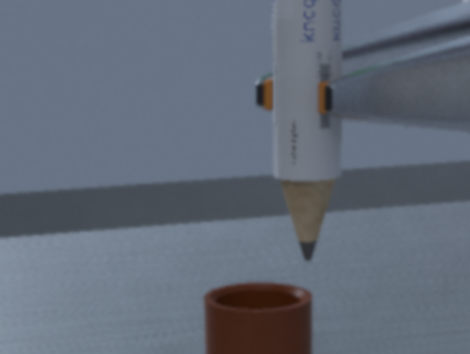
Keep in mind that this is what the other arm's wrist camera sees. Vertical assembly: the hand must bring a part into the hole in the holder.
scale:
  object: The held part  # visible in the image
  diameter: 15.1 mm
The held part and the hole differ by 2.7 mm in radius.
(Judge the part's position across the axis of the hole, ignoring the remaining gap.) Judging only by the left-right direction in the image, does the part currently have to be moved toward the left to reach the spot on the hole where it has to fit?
Yes
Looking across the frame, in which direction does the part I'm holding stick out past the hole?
To the right.
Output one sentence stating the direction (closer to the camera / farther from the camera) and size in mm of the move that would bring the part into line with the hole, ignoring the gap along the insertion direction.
Move it 3.8 mm farther from the camera.
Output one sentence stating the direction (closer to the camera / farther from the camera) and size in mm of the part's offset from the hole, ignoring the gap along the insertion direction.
The part is 3.8 mm closer to the camera.
